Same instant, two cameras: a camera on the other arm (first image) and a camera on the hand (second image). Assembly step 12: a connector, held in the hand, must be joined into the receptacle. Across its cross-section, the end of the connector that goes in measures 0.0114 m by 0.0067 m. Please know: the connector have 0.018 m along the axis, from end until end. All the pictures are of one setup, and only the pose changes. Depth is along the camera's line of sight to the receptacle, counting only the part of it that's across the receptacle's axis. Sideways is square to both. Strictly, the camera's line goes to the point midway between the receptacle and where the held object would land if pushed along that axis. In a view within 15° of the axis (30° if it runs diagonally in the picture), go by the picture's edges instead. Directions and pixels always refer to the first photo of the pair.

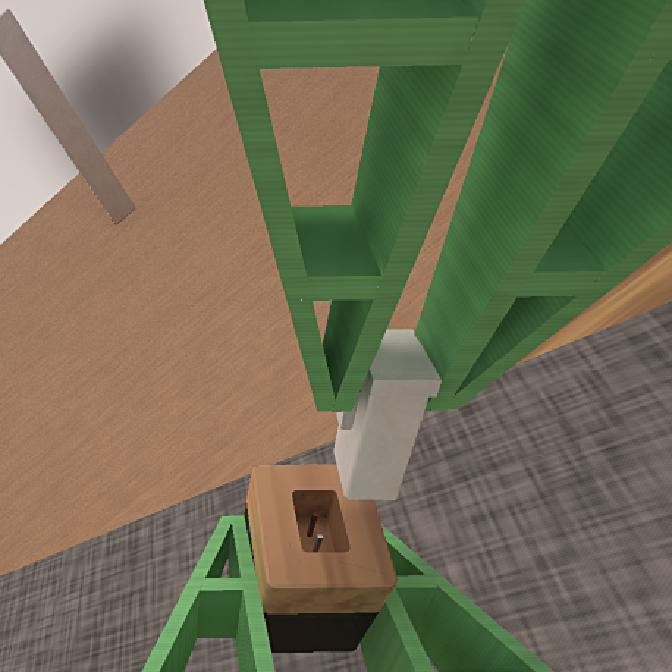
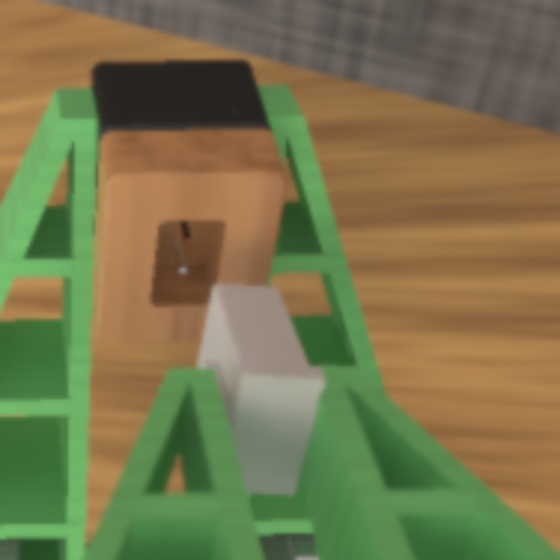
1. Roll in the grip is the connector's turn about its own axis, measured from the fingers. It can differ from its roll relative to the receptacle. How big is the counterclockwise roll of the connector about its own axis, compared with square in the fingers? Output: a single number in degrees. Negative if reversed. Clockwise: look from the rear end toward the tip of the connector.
-5
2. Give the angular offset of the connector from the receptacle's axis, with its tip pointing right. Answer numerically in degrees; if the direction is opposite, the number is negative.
+6
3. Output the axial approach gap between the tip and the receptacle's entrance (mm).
10.7

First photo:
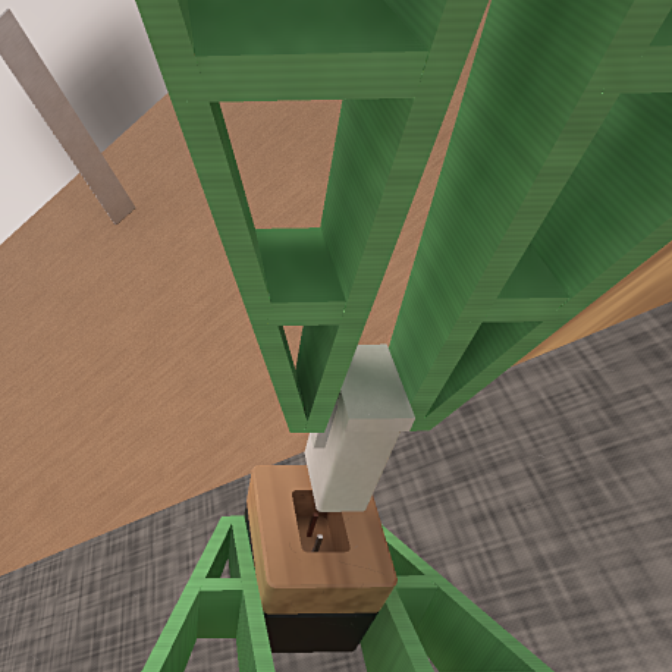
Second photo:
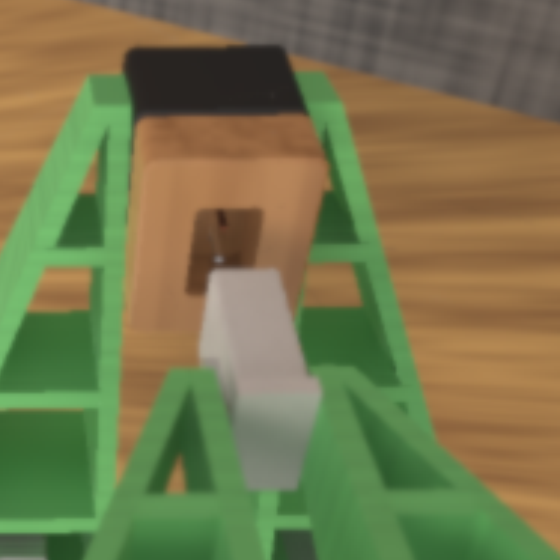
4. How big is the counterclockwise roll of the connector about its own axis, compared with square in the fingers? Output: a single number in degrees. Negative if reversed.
0
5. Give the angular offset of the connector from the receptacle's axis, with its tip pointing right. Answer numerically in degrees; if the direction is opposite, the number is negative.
0
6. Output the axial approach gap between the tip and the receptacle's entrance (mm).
9.2

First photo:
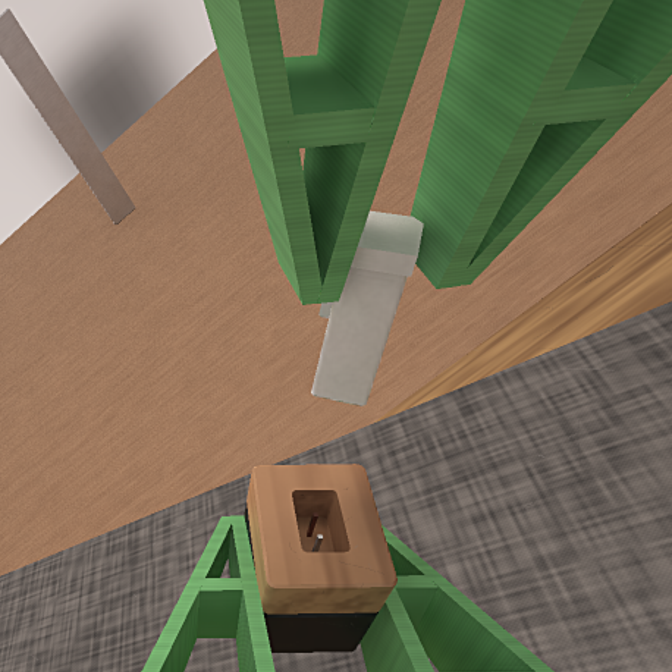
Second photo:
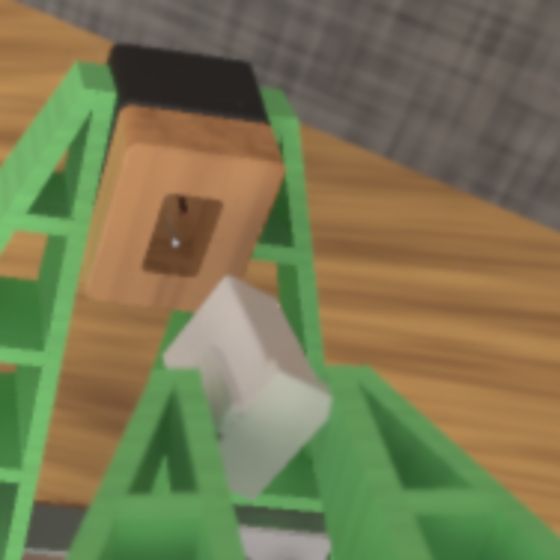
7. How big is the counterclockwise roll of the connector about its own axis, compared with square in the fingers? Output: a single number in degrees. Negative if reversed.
-31
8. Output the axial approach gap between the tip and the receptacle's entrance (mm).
22.3

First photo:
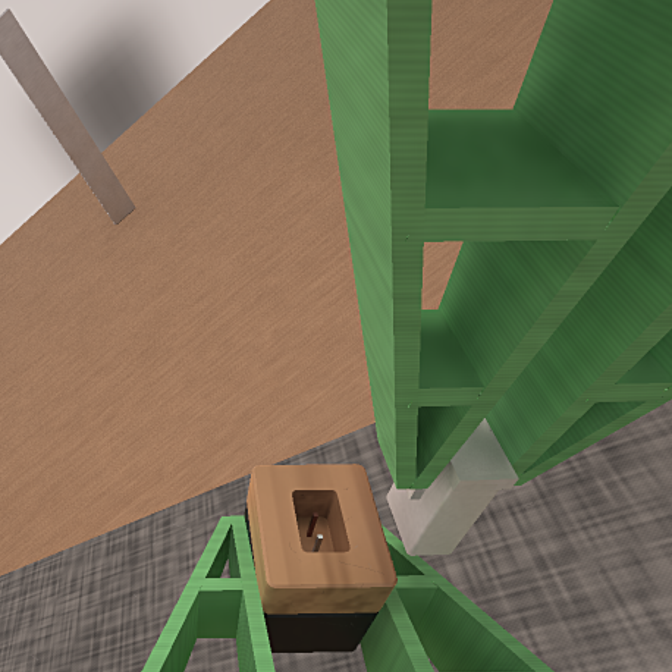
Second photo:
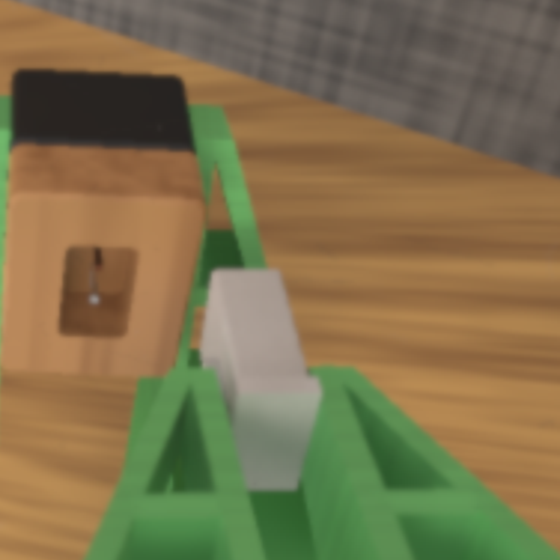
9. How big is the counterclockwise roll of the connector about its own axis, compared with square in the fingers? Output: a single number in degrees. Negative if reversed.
0
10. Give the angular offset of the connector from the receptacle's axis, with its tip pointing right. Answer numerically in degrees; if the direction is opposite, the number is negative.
-1
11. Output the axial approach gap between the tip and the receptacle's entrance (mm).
0.2

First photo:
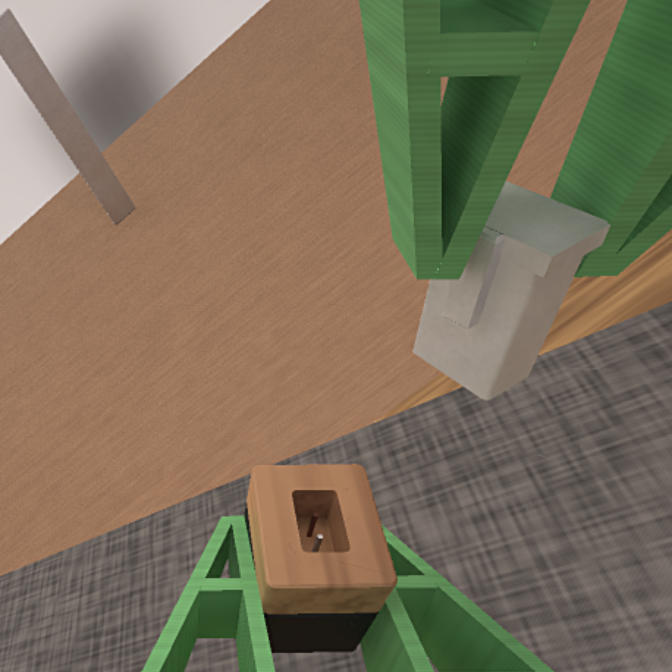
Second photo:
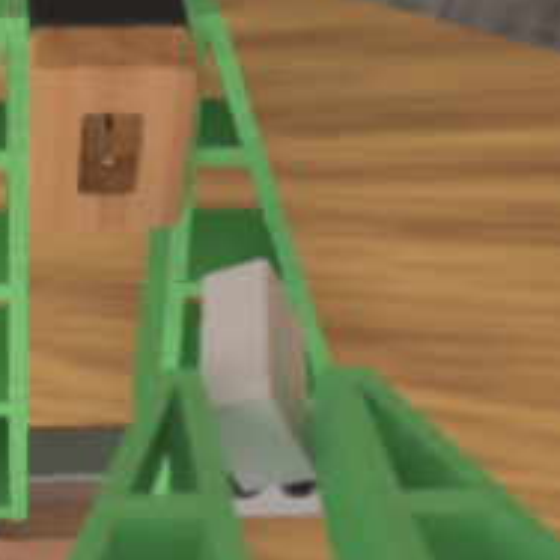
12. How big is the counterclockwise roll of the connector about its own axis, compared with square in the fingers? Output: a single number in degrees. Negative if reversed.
+30
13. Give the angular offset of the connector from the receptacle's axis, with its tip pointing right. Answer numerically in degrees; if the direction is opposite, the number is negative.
+7
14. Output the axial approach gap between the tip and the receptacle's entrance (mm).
27.0

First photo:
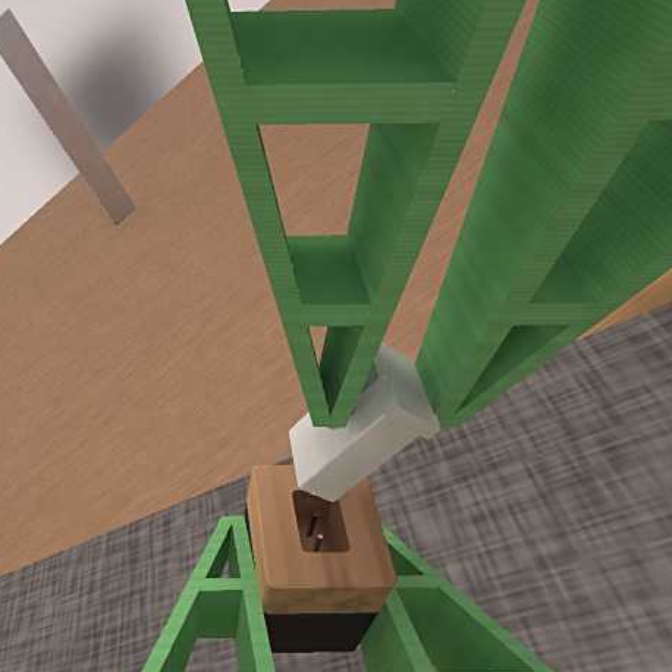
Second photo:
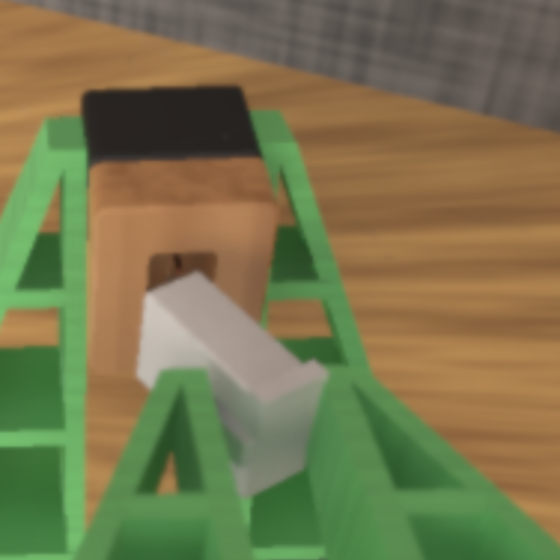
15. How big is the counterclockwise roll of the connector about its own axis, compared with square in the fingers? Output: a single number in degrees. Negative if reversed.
0
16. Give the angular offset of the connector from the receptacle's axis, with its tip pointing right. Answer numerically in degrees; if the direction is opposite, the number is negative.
-28
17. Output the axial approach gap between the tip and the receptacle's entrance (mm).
8.3
